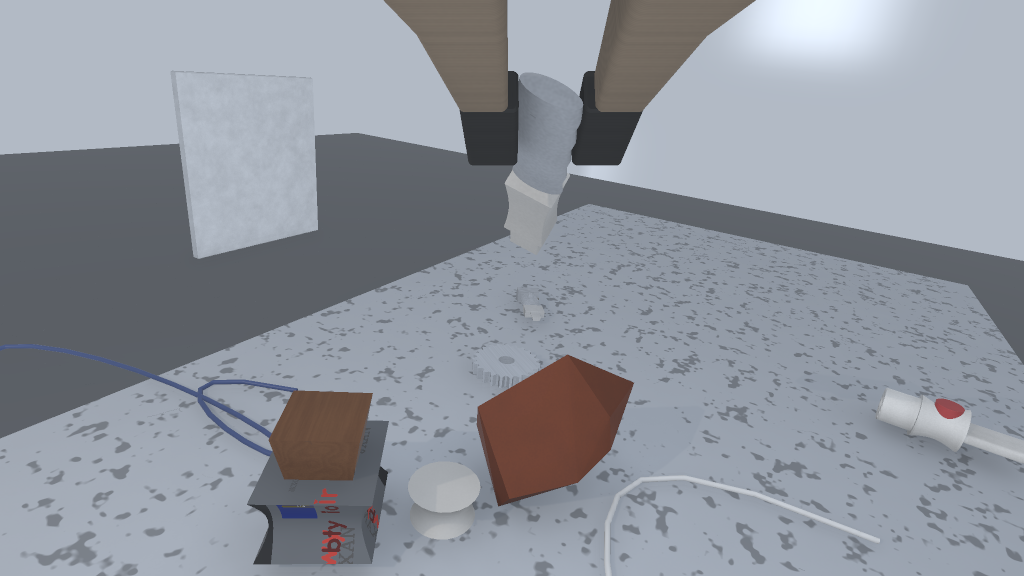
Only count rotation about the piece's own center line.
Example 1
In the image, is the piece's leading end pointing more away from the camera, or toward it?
away
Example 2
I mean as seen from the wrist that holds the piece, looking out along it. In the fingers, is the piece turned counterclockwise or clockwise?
clockwise
